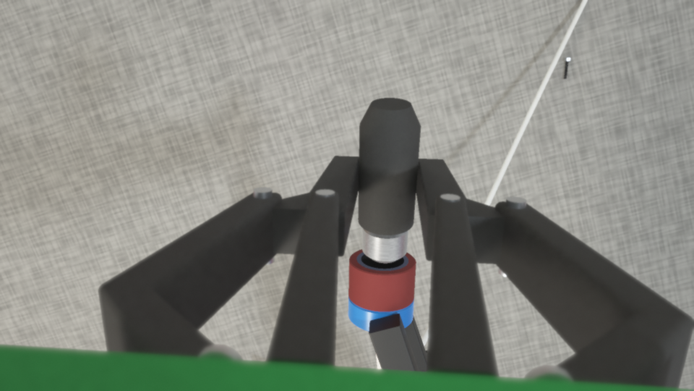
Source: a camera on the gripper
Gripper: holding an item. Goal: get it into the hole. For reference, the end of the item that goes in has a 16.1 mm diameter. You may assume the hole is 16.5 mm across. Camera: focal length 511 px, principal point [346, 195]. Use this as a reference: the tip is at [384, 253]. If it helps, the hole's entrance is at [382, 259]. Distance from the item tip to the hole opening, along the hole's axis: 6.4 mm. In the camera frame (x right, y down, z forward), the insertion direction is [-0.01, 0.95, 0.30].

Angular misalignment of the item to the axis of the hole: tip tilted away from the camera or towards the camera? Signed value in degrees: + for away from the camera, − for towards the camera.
11
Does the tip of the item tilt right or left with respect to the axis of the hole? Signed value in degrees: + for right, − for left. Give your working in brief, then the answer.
Tip at [384, 253]
50 mm back along its center line: [390, 121]
If it were straight, that would be at [389, 114]
The difference has a component of 0.8 px right
At about 3.11 px/mm, that's 0.8 / 3.11 = 0.3 mm
Its tail end leans asin(0.3 / 50) = 0° that way
=> 0
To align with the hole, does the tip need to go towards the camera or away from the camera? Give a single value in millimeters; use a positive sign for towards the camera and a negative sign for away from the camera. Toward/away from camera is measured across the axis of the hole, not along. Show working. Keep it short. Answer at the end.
Tip at [384, 253], hole at [382, 259]
Gap along the axis ≈ 6.4 mm
Pushed straight in, it lands at [383, 270]
Its miss has a component of 10.6 px towards the camera
Scale that way ≈ 1.14 px/mm
Offset = 10.6 / 1.14 = 9.3 mm
=> -9.3
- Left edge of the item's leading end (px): [368, 253]
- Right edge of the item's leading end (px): [399, 254]
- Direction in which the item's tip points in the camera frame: [0.00, 0.88, 0.47]
